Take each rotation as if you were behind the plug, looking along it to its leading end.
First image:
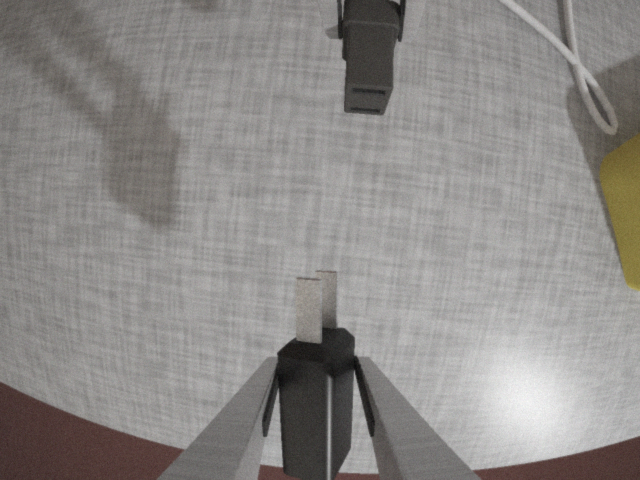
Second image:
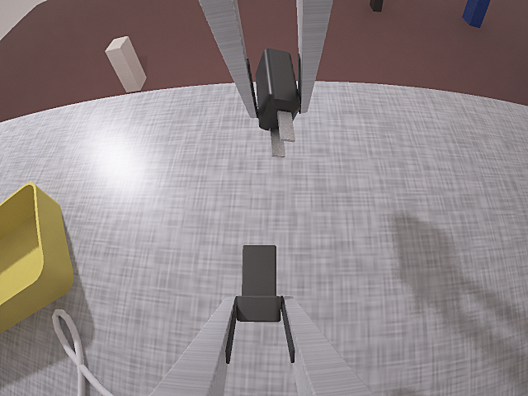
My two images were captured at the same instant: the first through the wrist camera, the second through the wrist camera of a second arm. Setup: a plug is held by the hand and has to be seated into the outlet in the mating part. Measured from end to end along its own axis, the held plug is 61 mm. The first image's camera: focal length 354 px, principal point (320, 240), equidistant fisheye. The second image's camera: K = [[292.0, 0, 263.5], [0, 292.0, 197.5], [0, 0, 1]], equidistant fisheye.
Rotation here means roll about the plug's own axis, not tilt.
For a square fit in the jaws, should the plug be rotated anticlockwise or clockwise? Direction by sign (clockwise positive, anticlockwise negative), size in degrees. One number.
+21

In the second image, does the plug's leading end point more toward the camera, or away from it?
toward

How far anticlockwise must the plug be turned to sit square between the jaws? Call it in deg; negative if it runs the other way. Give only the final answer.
-21
